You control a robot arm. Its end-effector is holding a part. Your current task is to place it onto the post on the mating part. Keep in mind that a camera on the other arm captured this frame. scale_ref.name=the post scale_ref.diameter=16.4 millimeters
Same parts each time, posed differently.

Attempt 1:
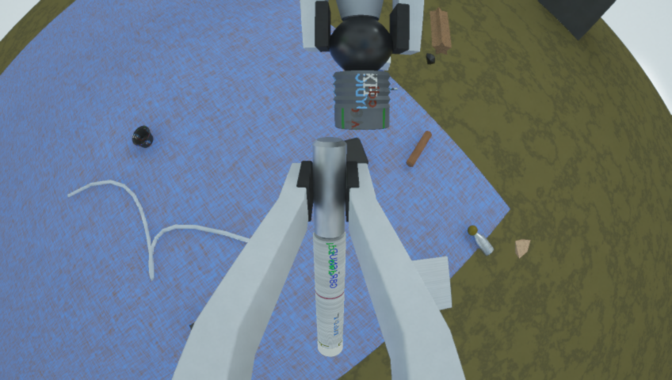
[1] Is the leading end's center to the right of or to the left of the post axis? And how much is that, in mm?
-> 14.9 mm right

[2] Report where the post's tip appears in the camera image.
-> [329, 139]

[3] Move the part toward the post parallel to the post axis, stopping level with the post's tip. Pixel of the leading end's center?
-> [361, 142]

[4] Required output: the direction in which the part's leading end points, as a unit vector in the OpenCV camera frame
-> [0.02, 0.94, 0.33]

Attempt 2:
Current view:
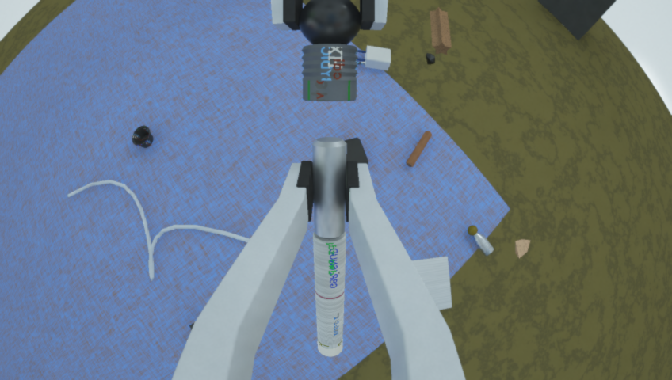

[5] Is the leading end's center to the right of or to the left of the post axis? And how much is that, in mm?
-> 0.0 mm

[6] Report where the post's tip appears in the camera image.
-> [329, 139]

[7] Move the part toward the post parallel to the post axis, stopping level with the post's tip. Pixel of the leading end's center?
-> [329, 139]

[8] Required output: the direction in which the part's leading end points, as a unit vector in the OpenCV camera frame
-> [-0.01, 0.93, 0.37]

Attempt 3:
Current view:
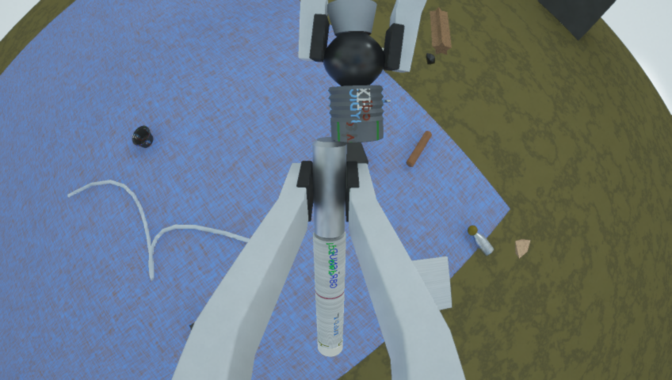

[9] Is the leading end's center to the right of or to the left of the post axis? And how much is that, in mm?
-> 13.2 mm right

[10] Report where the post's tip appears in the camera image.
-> [329, 139]

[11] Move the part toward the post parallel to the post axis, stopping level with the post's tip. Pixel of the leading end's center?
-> [357, 140]

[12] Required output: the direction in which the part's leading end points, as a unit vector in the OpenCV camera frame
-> [0.05, 0.94, 0.33]
